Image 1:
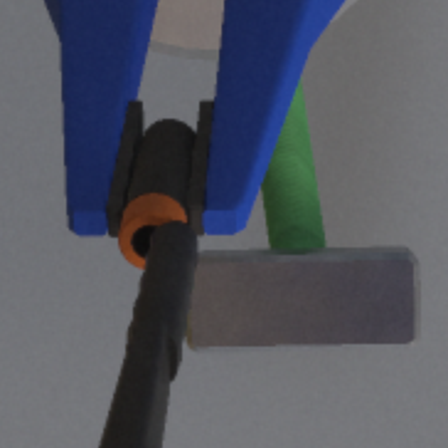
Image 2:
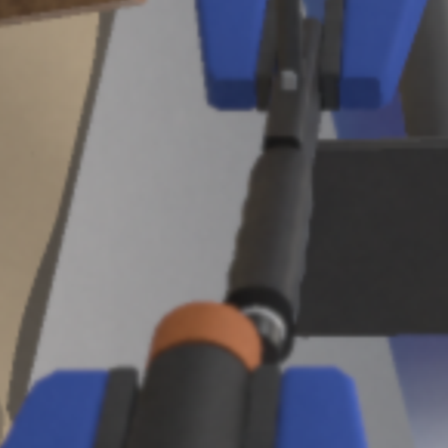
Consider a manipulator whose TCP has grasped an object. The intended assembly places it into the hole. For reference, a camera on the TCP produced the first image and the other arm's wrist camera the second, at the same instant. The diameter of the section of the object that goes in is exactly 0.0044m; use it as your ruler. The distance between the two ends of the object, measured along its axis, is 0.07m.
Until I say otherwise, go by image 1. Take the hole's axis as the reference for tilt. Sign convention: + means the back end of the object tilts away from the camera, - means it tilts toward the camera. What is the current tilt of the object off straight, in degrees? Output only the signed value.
-4
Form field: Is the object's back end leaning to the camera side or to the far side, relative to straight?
The back end leans 4° to the camera side.
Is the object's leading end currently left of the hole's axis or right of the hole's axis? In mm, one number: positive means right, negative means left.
3.2
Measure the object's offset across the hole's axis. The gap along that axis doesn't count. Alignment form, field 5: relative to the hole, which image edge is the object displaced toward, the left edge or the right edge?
Right edge
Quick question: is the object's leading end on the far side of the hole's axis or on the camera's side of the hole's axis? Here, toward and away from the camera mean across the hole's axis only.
camera's side
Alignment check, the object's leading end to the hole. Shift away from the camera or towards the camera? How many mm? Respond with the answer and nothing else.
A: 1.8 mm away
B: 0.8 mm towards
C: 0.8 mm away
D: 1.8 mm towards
A
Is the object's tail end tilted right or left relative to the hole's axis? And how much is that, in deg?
left, 1 deg
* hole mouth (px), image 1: (150, 242)
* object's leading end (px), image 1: (177, 235)
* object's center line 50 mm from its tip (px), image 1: (138, 421)
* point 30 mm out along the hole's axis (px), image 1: (126, 361)
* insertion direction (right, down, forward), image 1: [0.02, -0.41, 0.91]
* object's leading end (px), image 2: (252, 355)
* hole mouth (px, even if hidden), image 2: (206, 346)
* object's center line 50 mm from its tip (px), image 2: (291, 127)
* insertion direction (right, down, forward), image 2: [0.00, 0.38, -0.92]
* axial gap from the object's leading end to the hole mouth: 0.3 mm
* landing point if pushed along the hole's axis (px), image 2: (251, 358)
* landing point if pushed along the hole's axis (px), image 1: (177, 234)
